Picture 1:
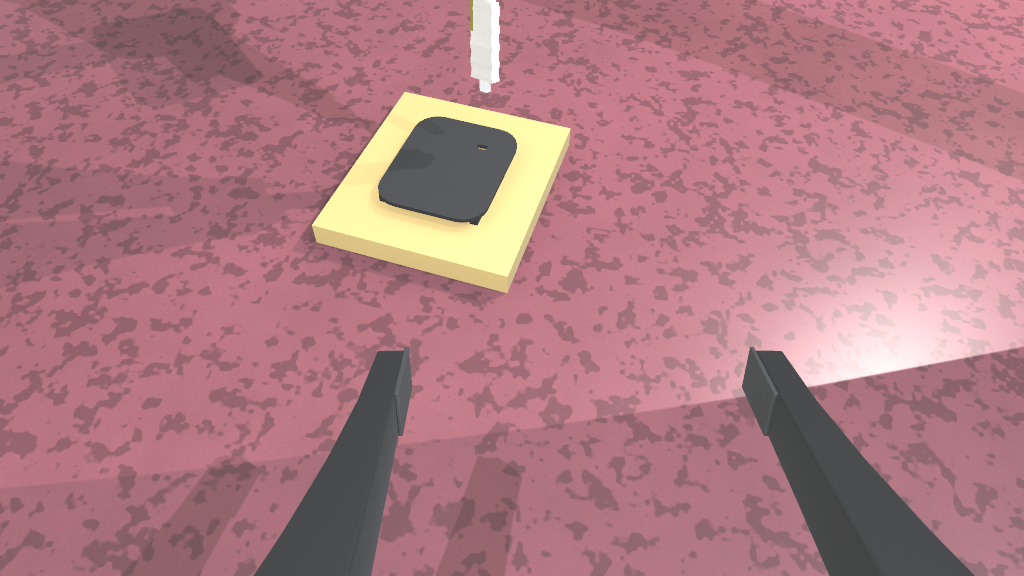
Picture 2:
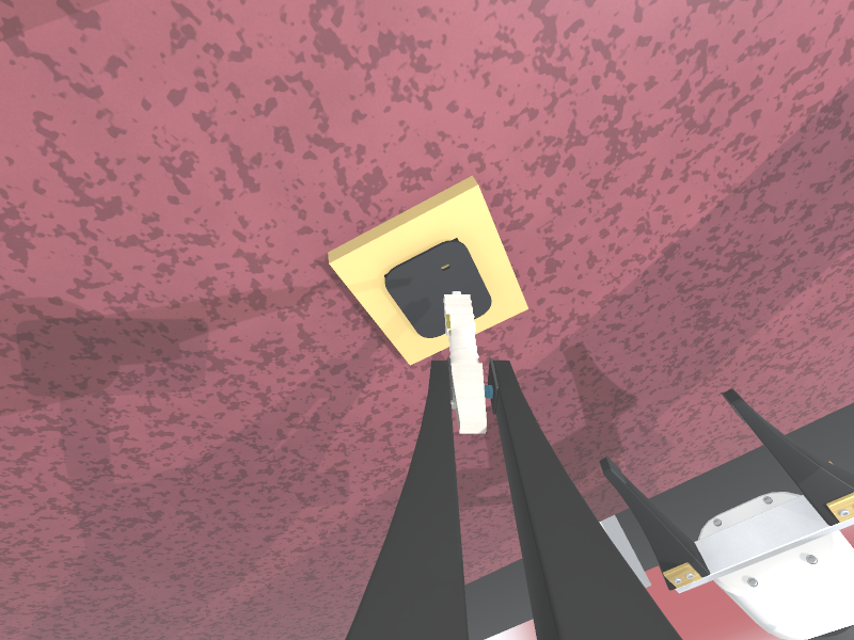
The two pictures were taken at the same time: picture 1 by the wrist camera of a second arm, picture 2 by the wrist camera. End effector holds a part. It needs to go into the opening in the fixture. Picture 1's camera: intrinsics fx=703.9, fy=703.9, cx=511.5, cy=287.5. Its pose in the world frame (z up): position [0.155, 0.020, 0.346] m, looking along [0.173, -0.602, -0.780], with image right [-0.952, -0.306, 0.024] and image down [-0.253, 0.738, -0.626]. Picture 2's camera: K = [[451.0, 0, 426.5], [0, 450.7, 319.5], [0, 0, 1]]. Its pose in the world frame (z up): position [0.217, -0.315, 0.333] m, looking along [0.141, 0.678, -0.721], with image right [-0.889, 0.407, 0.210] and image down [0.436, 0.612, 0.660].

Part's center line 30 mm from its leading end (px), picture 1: x=484, y=5
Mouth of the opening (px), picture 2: x=445, y=267
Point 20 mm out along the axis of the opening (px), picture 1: x=481, y=104
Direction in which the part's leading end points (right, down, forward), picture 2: [0.00, -0.50, 0.86]
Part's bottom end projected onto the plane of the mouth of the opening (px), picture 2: x=443, y=262

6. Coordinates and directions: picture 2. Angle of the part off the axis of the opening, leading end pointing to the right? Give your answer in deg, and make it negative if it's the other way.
7

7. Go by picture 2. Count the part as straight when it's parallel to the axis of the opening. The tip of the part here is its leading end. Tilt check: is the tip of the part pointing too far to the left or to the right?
right
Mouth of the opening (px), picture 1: x=482, y=147
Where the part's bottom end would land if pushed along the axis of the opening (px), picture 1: x=485, y=141

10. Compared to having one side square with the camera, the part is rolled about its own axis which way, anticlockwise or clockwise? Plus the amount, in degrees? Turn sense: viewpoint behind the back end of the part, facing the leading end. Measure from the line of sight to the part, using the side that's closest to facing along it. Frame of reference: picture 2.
Unclear from this view: somewhere between 41 degrees clockwise and 2 degrees clockwise. I'd look again from closer, or from another side.
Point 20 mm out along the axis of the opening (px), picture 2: x=456, y=293

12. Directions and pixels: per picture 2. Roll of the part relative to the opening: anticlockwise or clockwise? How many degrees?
Unclear from this view: probably between 52 degrees clockwise and 19 degrees clockwise. A closer look or another angle would help.
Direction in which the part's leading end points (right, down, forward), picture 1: [-0.01, 0.83, 0.56]

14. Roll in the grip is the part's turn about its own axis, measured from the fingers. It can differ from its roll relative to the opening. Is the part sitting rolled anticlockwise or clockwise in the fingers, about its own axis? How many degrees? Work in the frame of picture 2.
Unclear from this view: somewhere between 26 degrees clockwise and 8 degrees anticlockwise. A closer look or another angle would help.

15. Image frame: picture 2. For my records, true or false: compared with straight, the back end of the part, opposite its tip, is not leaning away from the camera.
True

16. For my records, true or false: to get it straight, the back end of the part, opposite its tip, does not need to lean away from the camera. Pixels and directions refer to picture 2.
False

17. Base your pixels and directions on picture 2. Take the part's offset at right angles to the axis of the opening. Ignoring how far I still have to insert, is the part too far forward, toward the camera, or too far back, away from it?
It's too far forward.

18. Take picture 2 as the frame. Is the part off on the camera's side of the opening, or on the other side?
the camera's side
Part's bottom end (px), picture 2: x=456, y=293
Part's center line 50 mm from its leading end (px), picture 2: x=464, y=362
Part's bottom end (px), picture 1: x=485, y=91
